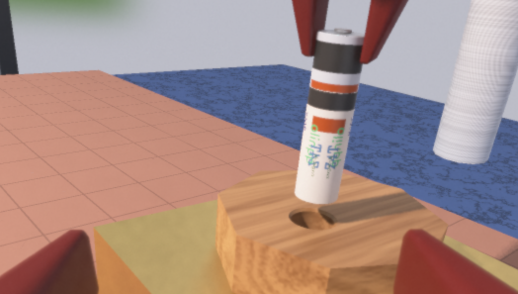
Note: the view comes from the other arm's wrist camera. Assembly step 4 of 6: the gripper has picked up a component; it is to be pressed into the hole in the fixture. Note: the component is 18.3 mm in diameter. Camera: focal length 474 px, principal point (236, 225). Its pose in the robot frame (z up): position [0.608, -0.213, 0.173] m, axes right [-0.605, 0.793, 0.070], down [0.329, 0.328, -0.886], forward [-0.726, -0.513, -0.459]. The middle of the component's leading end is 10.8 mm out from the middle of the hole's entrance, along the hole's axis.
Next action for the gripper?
It's lined up and straight, so slide it straight in.
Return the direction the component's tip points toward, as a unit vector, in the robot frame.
[0.00, -0.01, -1.00]
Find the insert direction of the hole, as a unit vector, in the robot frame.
[0.00, 0.00, -1.00]
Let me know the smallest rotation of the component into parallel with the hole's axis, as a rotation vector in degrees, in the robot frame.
[0, 0, 0]
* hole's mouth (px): (313, 218)
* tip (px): (315, 195)
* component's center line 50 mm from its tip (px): (335, 75)
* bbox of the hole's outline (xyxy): [291, 209, 334, 228]
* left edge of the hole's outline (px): (291, 215)
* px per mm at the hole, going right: 2.3
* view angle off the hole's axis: 65°
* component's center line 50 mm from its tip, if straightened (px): (335, 74)
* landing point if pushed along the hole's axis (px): (312, 218)
